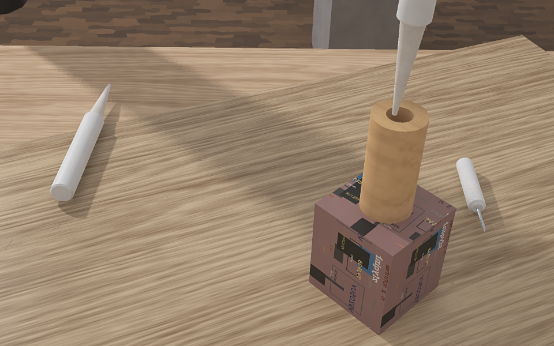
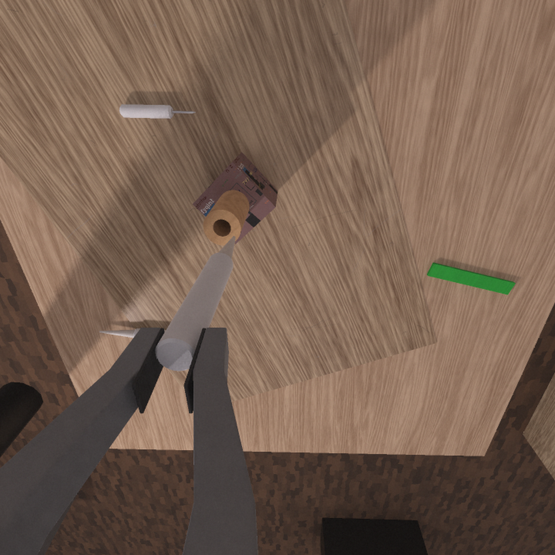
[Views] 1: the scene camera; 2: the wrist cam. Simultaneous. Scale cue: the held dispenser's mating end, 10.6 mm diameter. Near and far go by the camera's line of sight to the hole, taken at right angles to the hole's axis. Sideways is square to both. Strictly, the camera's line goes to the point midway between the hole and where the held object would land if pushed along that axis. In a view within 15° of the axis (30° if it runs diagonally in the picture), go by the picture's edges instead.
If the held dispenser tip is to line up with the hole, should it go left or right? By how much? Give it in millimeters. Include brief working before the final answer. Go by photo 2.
Tip at (234, 237), hole at (222, 228)
Gap along the axis ≈ 6.2 mm
Pushed straight in, it lands at (235, 234)
Its miss has a component of 14.8 px right
Scale that way ≈ 1.47 px/mm
Offset = 14.8 / 1.47 = 10.1 mm
Answer: Left, 10.1 mm

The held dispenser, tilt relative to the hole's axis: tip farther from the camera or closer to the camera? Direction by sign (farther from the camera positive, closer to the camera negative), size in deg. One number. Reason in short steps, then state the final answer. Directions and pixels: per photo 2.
If it were straight, the held dispenser would be seen about 23° from end-on
It's seen about 21° from end-on
Its back end leans 23 - 21 = 2° closer to the camera, so its tip points farther from the camera
Answer: +2

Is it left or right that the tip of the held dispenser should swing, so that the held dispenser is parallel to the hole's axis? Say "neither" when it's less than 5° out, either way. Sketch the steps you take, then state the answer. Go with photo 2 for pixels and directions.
Tip at (234, 237)
50 mm back along its center line: (219, 267)
If it were straight, that would be at (220, 271)
The difference has a component of 2.6 px left
At about 1.86 px/mm, that's 2.6 / 1.86 = 1.4 mm
Its back end leans asin(1.4 / 50) = 2° that way, so its tip points right
Answer: neither
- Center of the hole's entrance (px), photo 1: (399, 114)
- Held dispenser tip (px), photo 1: (394, 114)
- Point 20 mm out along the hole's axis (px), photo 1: (406, 76)
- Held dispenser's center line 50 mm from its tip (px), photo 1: (416, 7)
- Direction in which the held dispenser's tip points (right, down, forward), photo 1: [-0.07, 0.78, 0.62]
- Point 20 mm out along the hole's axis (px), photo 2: (216, 238)
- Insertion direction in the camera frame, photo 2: [0.03, -0.48, 0.88]
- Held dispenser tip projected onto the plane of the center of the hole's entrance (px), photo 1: (392, 126)
